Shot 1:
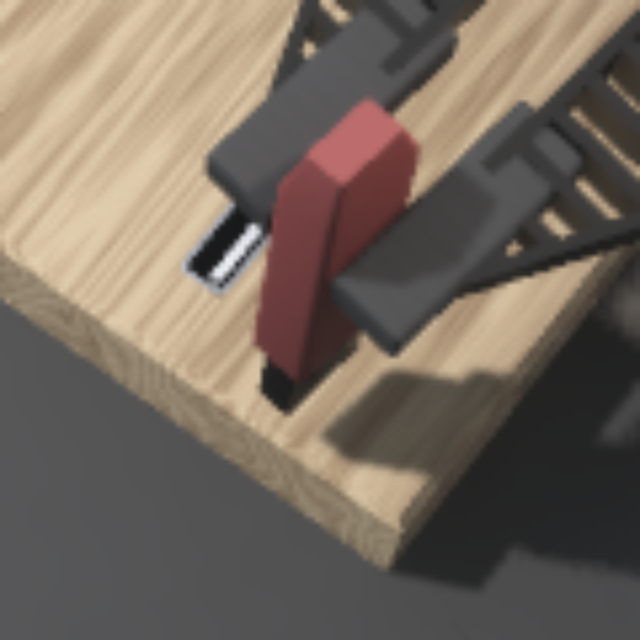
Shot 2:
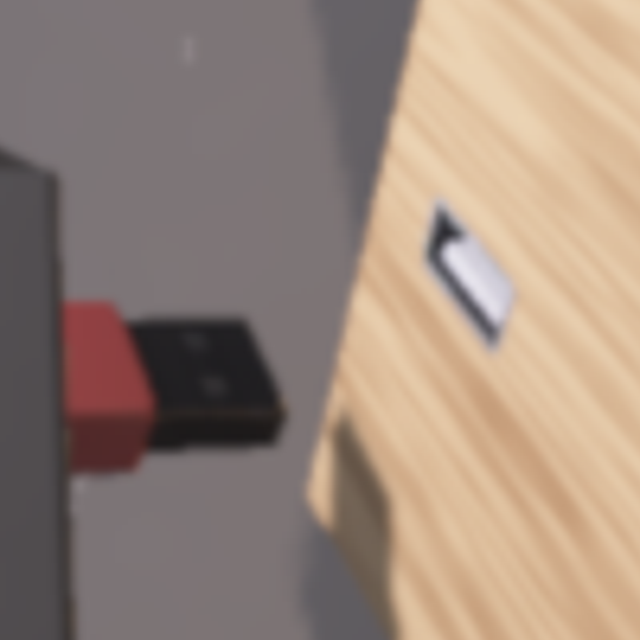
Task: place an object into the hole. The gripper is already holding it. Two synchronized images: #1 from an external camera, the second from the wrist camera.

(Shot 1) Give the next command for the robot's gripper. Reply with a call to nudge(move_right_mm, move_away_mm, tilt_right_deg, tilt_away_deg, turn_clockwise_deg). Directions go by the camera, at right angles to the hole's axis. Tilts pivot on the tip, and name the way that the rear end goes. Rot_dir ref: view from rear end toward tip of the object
nudge(-11.8, 17.5, 2, -1, -7)
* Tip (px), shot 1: (308, 369)
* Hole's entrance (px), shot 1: (234, 240)
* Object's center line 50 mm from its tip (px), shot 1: (351, 159)
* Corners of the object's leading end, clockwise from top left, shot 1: (257, 391), (330, 322), (360, 348), (287, 417)
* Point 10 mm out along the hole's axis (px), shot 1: (243, 202)
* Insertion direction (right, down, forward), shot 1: [-0.03, 0.40, 0.92]
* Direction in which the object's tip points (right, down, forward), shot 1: [0.01, 0.42, 0.91]
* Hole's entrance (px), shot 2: (465, 273)
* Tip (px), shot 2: (262, 380)
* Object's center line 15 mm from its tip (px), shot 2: (91, 387)
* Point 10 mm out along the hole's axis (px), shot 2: (340, 281)
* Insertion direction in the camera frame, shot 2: [0.97, -0.07, 0.22]
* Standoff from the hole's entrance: 8.9 mm
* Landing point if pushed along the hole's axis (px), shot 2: (360, 373)
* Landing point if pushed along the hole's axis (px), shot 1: (299, 401)
